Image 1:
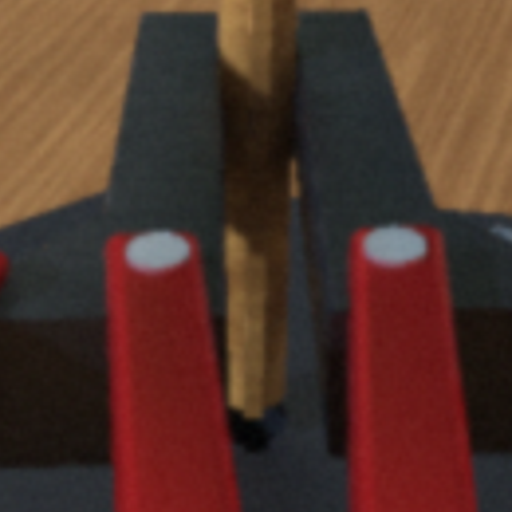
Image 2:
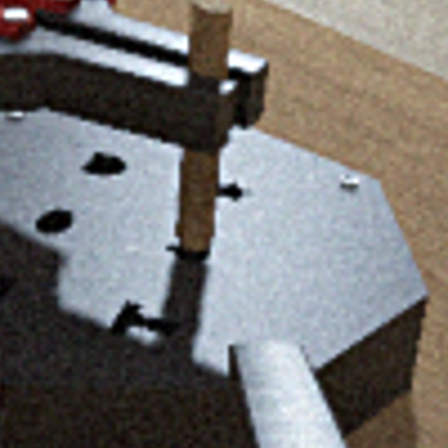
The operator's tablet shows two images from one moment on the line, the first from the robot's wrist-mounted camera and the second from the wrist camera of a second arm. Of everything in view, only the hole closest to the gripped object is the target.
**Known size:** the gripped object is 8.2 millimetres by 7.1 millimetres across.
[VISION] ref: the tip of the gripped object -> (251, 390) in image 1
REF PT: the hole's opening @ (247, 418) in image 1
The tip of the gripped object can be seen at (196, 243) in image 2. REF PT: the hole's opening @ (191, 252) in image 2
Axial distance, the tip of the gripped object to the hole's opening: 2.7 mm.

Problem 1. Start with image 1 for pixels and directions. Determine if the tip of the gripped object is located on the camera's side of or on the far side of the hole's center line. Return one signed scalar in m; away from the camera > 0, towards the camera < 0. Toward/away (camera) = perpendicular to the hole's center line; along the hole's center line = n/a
0.0011
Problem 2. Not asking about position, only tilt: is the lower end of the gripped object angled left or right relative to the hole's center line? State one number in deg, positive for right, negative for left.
-1
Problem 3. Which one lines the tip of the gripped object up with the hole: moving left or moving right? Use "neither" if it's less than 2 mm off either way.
neither
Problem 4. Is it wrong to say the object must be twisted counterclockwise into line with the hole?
No
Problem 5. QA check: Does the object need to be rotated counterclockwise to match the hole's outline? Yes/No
Yes
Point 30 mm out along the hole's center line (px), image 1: (246, 162)
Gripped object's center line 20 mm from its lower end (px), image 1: (254, 223)
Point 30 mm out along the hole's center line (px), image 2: (204, 122)
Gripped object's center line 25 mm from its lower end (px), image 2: (204, 135)
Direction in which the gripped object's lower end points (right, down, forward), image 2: [-0.05, 0.87, 0.48]
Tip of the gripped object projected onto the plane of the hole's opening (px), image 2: (195, 254)
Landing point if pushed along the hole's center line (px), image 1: (251, 411)
